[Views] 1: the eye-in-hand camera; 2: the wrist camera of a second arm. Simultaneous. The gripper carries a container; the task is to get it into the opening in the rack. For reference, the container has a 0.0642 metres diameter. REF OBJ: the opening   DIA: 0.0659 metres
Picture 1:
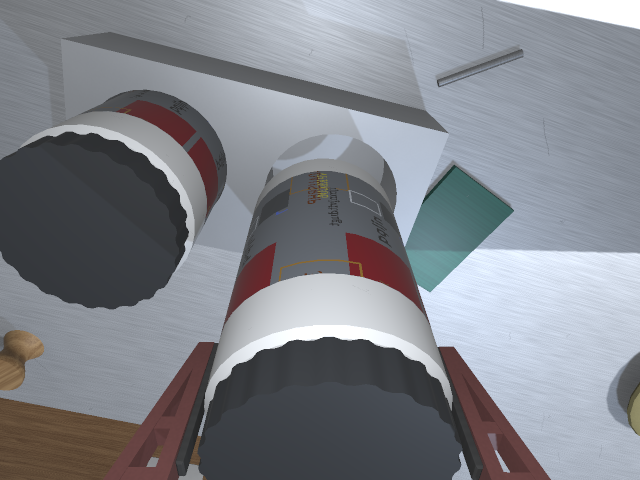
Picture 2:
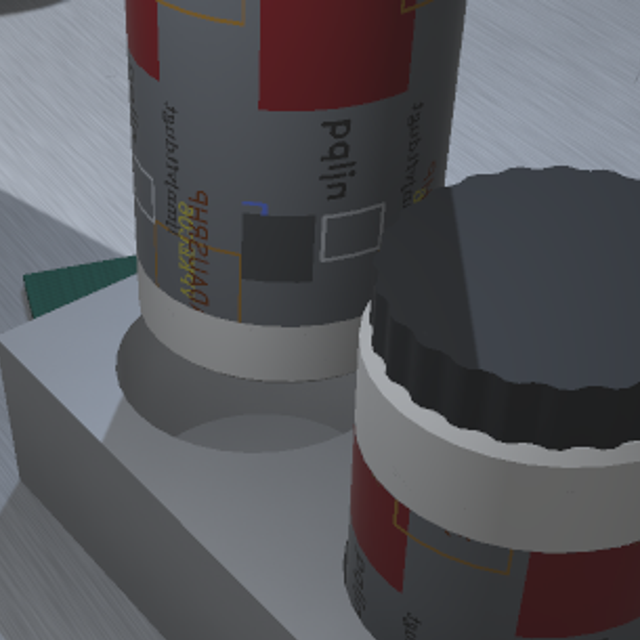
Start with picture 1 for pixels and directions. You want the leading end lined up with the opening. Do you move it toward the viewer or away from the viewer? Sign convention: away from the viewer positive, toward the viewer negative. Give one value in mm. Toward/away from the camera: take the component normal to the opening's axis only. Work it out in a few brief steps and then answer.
Picture 1: leading end at (323,221), opening at (330,200)
Picture 2: leading end at (282,300), opening at (257,357)
Let g be the gap along the axis, d the offset away from picture 1's camera, and s the offset to the right in picture 1
s ≈ -4.0 mm
In picture 1 it looks 9.9 mm out along the axis: 0.41 g + 0.91 d + 0.02 s = 9.9
In picture 2 it looks 12.3 mm out along the axis: 0.78 g + 0.49 d + 0.38 s = 12.3
Solving: g = 15.1 mm, d = 4.2 mm
Answer: -4.2
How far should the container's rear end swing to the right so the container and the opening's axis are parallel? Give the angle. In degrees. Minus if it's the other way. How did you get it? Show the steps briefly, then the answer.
Leading end at (323,221)
50 mm back along its center line: (324,289)
If it were straight, that would be at (324,284)
The difference has a component of 0.0 px to the left
At about 2.73 px/mm, that's 0.0 / 2.73 = 0.0 mm
Its rear end leans asin(0.0 / 50) = 0° that way
Answer: 0
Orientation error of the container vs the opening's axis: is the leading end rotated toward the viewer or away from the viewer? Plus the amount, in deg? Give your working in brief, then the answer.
Leading end at (323,221)
50 mm back along its center line: (324,289)
If it were straight, that would be at (324,284)
The difference has a component of 5.0 px away from the viewer
At about 2.22 px/mm, that's 5.0 / 2.22 = 2.3 mm
Its rear end leans asin(2.3 / 50) = 3° that way, so its leading end points toward the viewer
Answer: 3 deg toward
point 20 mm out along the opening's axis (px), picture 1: (331,218)
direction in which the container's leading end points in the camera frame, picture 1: [-0.01, -0.53, 0.85]
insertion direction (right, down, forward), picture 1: [-0.01, -0.49, 0.87]
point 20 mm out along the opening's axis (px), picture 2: (257,284)
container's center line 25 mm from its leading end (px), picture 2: (286,200)
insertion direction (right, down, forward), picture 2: [0.07, 0.67, 0.74]
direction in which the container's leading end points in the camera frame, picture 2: [0.04, 0.70, 0.72]
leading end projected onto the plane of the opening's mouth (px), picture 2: (282,354)
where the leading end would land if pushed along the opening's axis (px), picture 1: (322,208)
